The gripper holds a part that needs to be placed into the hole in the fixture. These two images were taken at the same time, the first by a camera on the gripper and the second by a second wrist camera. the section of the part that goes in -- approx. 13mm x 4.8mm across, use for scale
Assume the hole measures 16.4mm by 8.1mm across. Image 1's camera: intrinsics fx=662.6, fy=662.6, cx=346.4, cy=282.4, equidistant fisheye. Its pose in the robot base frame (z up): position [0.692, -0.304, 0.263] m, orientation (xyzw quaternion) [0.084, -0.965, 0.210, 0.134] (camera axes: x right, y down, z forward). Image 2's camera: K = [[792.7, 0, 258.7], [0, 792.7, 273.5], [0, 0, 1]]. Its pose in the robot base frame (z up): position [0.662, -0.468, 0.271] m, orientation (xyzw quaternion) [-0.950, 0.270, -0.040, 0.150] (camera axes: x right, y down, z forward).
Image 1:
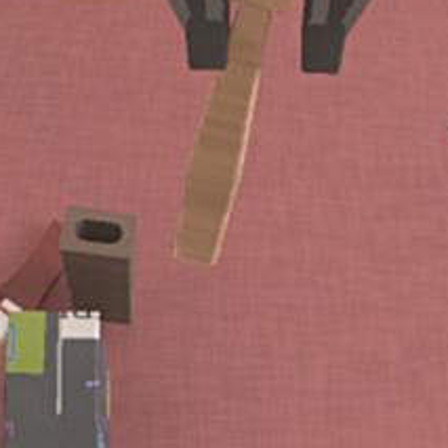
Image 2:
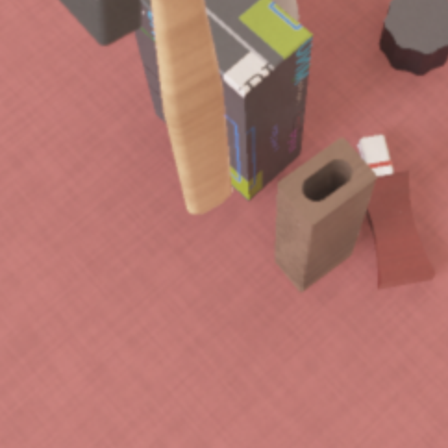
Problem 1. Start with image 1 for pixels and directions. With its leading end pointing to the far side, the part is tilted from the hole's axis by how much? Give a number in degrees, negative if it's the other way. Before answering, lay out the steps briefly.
Leading end at [194, 261]
50 mm back along its center line: [212, 176]
If it were straight, that would be at [212, 176]
The difference has a component of 0.1 px to the far side
At about 3.49 px/mm, that's 0.1 / 3.49 = 0.0 mm
Its tail end leans asin(0.0 / 50) = 0° that way
Answer: 0
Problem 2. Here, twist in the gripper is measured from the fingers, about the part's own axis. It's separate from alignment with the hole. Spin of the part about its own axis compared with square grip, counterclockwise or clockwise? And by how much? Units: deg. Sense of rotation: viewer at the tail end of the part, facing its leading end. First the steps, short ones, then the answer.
Across its leading end, its midline runs from [181, 258] to [206, 264]
Square in the fingers, that would run from [181, 260] to [206, 262]
So it's rolled about 9° clockwise
Answer: clockwise, 9 deg
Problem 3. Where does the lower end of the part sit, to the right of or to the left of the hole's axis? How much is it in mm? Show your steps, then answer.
Leading end at [194, 261], hole at [98, 231]
Gap along the axis ≈ 9.7 mm
Pushed straight in, it lands at [191, 273]
Its miss has a component of 95.0 px right
Scale that way ≈ 3.04 px/mm
Offset = 95.0 / 3.04 = 31.2 mm
Answer: right, 31.2 mm
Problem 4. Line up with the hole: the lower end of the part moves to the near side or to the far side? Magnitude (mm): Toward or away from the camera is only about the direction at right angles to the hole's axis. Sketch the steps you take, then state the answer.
Image 1: leading end at [194, 261], hole at [98, 231]
Image 2: leading end at [210, 203], hole at [327, 180]
Let g be the gap along the axis, d the offset away from image 1's camera, and s the offset to the right in image 1
s ≈ 31.2 mm
In image 1 it looks -12.0 mm out along the axis: 0.45 g + 0.88 d - 0.14 s = -12.0
In image 2 it looks -11.5 mm out along the axis: 0.42 g - 0.53 d - 0.73 s = -11.5
Solving: g = 9.7 mm, d = -13.6 mm
Answer: far side, 13.6 mm
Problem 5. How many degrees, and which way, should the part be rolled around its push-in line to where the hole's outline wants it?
6° counterclockwise.
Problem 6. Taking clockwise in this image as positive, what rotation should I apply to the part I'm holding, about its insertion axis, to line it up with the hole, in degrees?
-6°
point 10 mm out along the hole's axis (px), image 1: [97, 217]
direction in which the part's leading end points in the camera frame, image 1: [-0.29, 0.38, 0.88]
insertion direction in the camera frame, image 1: [-0.29, 0.38, 0.88]
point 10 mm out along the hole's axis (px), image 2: [330, 164]
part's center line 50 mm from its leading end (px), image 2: [195, 109]
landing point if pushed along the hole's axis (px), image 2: [212, 217]
